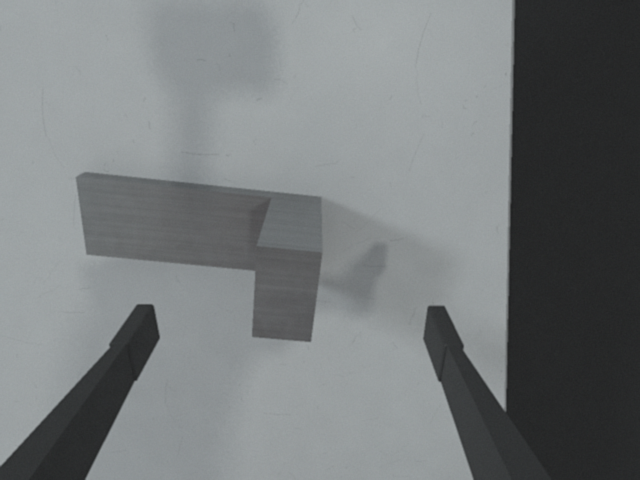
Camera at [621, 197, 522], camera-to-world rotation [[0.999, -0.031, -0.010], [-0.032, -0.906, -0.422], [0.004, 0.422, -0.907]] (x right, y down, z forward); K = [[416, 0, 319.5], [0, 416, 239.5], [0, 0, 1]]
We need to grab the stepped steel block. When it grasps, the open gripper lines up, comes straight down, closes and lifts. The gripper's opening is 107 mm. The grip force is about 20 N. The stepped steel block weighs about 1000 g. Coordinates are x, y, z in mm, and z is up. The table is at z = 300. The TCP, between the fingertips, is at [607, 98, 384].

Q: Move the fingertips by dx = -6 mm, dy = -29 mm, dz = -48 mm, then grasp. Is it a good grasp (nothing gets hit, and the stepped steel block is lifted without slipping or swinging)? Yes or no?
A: No

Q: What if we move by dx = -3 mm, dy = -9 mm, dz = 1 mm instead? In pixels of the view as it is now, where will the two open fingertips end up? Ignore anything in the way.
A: [154, 342] and [417, 343]

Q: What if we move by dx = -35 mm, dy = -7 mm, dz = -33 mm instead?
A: [111, 293] and [334, 294]
